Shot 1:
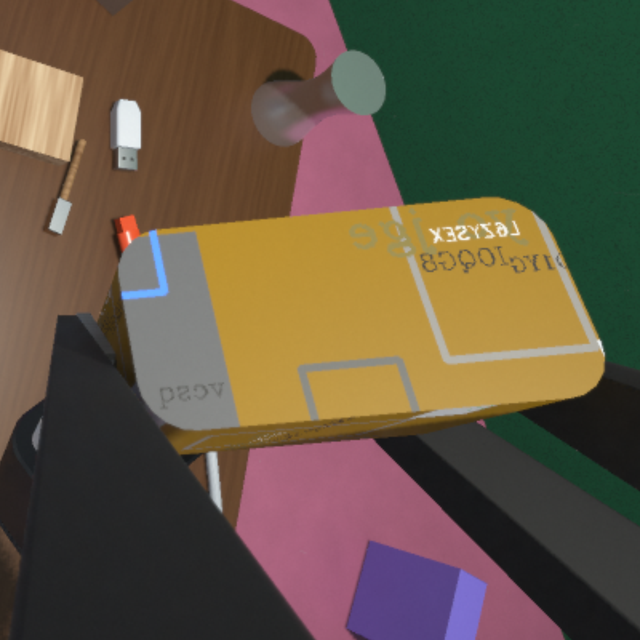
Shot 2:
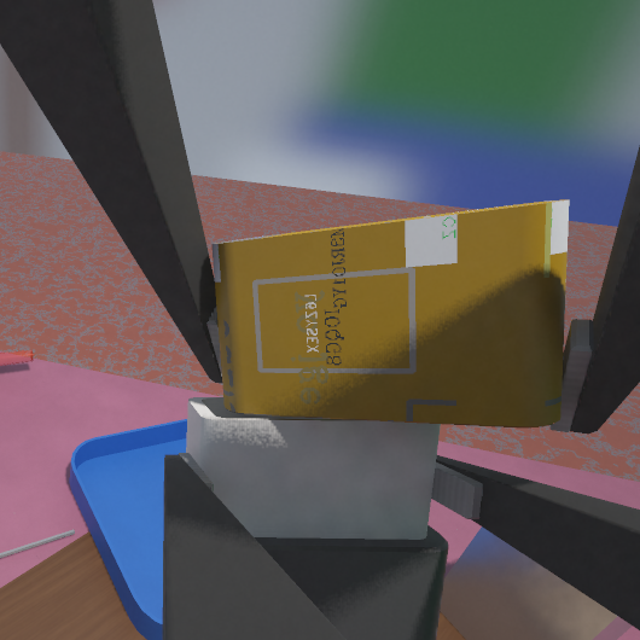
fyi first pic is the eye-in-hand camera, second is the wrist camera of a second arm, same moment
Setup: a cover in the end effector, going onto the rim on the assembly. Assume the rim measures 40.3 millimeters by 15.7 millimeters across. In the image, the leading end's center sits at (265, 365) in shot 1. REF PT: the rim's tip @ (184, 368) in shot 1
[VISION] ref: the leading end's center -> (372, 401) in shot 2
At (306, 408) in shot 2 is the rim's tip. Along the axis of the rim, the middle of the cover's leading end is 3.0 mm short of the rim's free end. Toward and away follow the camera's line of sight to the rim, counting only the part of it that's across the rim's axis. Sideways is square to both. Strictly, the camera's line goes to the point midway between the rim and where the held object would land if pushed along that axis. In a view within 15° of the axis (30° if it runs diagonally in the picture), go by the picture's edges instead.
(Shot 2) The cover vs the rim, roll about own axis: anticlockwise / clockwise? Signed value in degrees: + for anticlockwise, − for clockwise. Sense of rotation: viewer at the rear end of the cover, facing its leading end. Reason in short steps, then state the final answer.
Across its leading end, its midline runs from (234, 396) to (553, 406)
Matched to the rim, that would run from (234, 416) to (514, 384)
So it's rolled about 32° clockwise
Final answer: -32
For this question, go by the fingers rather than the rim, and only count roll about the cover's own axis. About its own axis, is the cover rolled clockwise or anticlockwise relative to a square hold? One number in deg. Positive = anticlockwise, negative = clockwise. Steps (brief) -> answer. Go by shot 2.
Across its leading end, its midline runs from (234, 396) to (553, 406)
Square in the fingers, that would run from (238, 393) to (555, 410)
So it's rolled about 5° anticlockwise
Final answer: 5
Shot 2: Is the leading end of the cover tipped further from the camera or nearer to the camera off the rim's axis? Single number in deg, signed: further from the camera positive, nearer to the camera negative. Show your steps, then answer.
If it were straight, the cover would be seen about 77° from end-on
It's seen about 73° from end-on
Its rear end leans 77 - 73 = 4° nearer to the camera, so its leading end points further from the camera
Final answer: 4
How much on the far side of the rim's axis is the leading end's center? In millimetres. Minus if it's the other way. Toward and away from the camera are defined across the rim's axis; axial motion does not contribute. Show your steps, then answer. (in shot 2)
Shot 2: leading end at (372, 401), rim at (306, 408)
Shot 1: leading end at (265, 365), rim at (184, 368)
Let g be the gap along the axis, d the offset away from shot 2's camera, and s the offset to the right in shot 2
s ≈ 10.2 mm
In shot 2 it looks 2.3 mm out along the axis: 0.97 g + 0.24 d - 0.01 s = 2.3
In shot 1 it looks 7.1 mm across the axis (down is positive): -0.86 d + 0.51 s = 7.1
Solving: g = 3.0 mm, d = -2.2 mm
Final answer: -2.2
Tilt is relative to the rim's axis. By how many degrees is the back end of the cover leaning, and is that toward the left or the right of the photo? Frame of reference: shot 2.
6°, toward the left.
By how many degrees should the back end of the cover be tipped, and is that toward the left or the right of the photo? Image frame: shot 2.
6°, toward the right.
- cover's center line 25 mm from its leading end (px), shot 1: (333, 318)
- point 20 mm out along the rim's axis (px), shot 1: (232, 321)
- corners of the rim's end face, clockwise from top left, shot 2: (186, 397), (395, 398), (447, 421), (203, 419)
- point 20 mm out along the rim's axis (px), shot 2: (314, 297)
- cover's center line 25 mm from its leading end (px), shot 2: (368, 251)
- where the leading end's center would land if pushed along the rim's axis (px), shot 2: (370, 418)
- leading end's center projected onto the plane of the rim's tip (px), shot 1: (257, 371)
